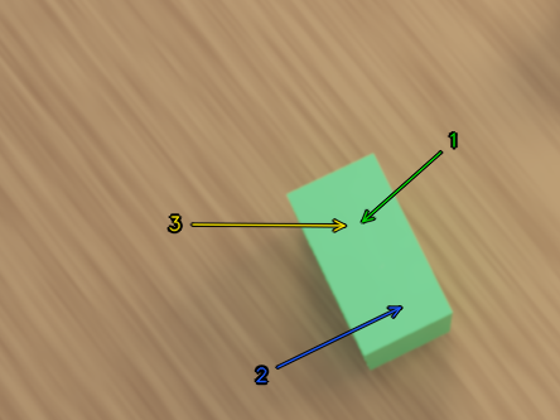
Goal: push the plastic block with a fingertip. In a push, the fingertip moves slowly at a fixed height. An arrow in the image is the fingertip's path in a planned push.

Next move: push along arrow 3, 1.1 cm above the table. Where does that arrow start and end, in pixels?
From (192, 224) to (344, 225)

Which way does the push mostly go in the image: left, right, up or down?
right

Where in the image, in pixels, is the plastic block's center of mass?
(371, 265)

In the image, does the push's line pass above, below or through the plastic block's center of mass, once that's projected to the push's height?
Above it

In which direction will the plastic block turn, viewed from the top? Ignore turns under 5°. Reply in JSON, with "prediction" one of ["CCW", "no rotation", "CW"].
{"prediction": "CW"}
